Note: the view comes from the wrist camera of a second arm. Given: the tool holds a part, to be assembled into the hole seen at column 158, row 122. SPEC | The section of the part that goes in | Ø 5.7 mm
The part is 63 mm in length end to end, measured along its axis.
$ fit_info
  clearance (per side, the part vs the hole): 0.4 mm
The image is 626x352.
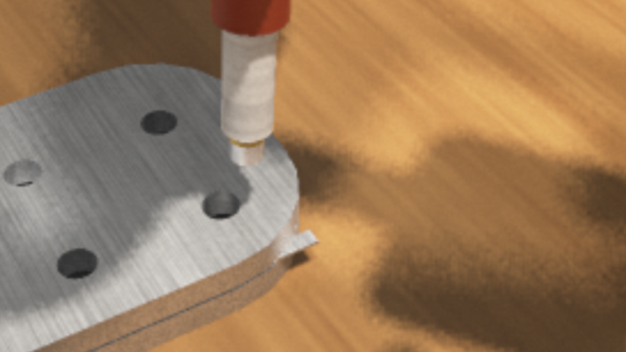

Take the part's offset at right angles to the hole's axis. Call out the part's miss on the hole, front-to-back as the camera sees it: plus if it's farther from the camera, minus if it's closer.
-23 mm
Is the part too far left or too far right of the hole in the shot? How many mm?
Right, 14 mm
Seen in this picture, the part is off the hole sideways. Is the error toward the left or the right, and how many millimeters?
Toward the right, 14 mm
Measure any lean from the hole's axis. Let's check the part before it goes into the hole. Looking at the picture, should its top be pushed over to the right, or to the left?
Left
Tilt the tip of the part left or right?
Right
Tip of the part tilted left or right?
Left
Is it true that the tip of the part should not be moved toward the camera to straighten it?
Yes
